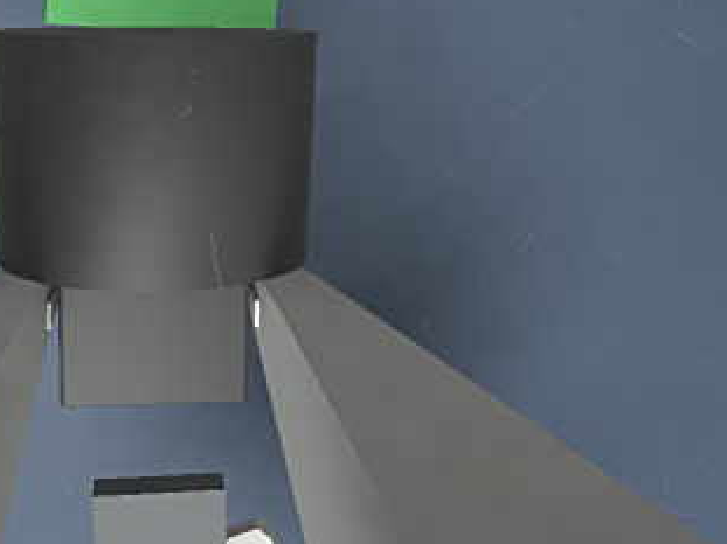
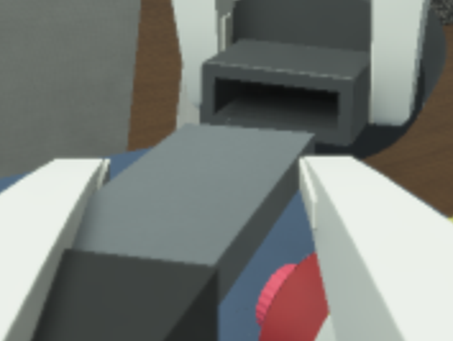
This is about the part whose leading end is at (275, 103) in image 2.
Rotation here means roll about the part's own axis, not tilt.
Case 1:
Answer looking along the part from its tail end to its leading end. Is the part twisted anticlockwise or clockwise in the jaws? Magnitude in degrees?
Anticlockwise, 2.3°

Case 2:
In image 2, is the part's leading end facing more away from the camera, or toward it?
Toward
